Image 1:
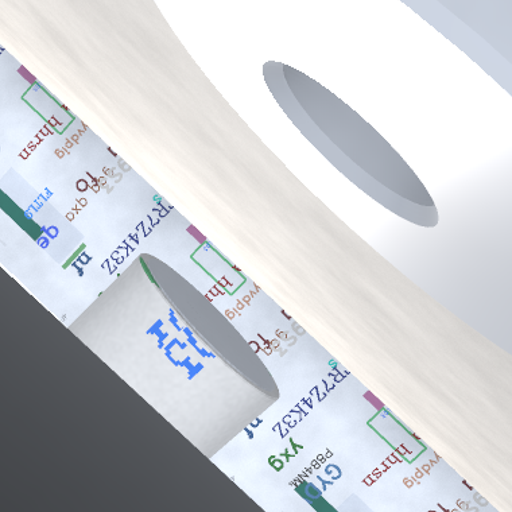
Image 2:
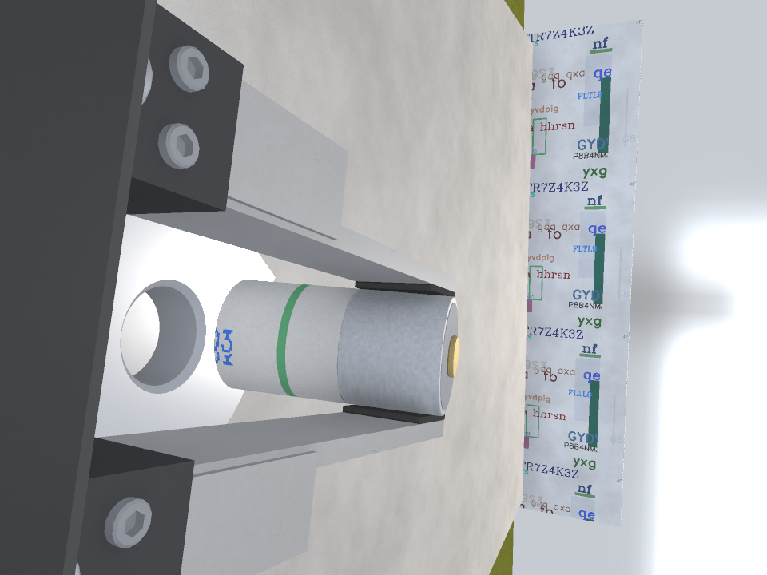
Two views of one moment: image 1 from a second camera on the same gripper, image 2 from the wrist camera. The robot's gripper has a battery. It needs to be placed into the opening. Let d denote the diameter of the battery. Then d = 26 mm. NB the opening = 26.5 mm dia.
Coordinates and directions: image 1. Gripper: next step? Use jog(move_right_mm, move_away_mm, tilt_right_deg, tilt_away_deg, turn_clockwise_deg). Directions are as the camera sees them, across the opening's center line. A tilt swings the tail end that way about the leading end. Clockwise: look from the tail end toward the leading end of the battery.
jog(-3.3, 4.3, 3, -10, 0)
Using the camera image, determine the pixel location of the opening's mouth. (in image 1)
[347, 145]
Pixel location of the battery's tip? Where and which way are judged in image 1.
[212, 323]
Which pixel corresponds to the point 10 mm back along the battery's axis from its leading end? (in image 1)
[157, 374]
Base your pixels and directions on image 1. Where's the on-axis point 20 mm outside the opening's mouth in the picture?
[235, 262]
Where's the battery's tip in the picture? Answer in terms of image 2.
[241, 333]
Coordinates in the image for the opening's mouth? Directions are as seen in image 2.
[166, 336]
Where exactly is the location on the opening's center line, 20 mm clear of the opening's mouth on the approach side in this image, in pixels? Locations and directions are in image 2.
[227, 342]
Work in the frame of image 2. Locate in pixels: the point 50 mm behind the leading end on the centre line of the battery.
[450, 356]
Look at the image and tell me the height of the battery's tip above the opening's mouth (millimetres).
27.8 mm
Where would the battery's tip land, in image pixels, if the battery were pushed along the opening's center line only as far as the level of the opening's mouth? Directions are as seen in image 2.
[154, 325]
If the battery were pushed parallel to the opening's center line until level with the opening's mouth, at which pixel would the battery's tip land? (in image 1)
[372, 158]
